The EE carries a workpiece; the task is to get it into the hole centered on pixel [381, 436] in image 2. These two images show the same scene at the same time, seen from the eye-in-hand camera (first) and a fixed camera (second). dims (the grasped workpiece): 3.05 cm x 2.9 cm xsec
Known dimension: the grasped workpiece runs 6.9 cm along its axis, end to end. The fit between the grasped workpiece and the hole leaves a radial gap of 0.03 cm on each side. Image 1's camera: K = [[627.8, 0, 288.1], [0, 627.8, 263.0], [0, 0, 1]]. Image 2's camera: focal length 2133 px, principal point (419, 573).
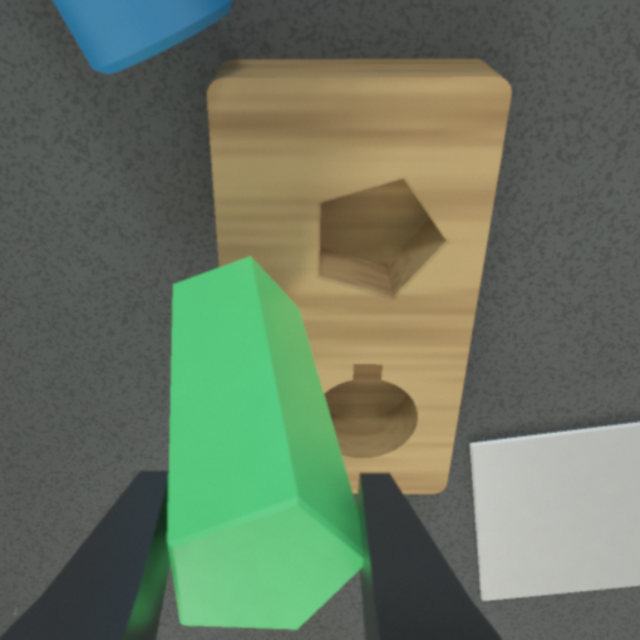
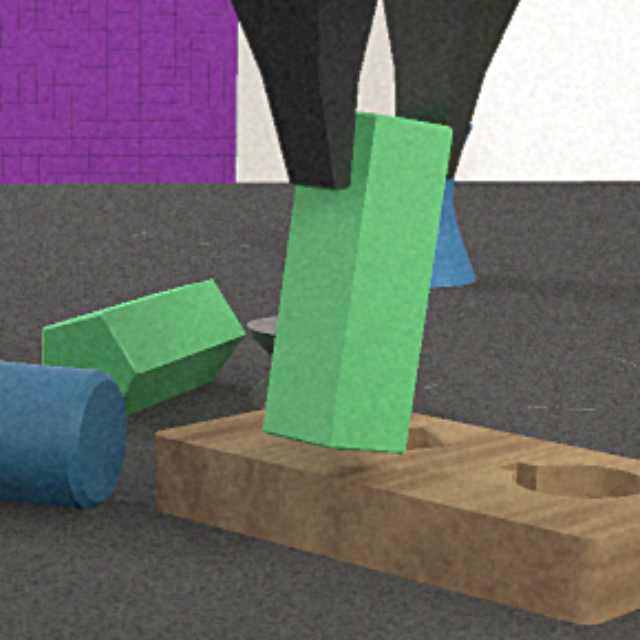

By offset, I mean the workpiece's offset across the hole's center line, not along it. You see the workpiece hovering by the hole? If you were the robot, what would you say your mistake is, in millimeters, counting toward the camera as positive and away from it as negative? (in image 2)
+36 mm
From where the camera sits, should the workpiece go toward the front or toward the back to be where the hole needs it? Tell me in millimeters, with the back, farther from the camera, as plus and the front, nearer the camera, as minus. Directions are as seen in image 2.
+36 mm
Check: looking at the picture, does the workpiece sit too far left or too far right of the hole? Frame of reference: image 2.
Too far left
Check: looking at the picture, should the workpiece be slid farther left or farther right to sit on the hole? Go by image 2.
Farther right
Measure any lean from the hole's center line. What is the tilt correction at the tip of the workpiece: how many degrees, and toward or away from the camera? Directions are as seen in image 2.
7° away from the camera
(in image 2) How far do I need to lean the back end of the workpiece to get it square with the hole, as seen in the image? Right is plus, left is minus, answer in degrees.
-6°
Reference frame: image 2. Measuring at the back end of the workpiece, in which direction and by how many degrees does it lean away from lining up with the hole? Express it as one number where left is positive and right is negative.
-6°
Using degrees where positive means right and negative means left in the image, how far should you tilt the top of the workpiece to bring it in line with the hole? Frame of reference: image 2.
-6°
